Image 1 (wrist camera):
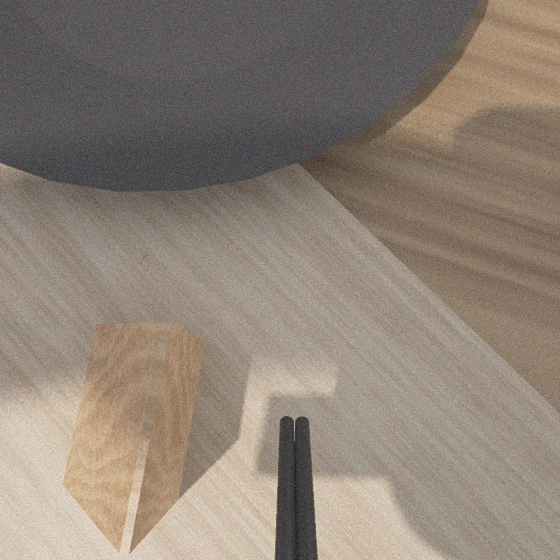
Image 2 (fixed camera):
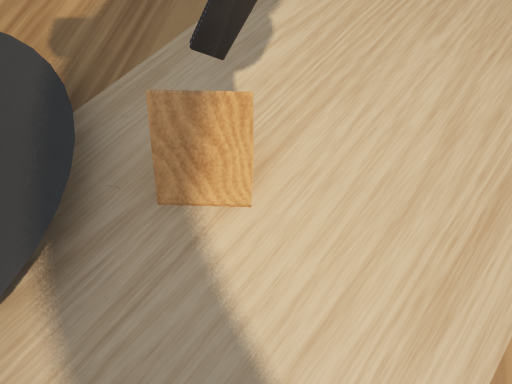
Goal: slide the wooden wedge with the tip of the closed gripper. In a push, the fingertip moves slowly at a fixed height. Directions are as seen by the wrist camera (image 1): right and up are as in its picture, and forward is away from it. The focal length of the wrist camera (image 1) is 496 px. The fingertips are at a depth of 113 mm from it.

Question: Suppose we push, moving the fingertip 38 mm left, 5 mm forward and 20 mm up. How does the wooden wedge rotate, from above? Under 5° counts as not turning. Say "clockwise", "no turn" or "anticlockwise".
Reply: anticlockwise
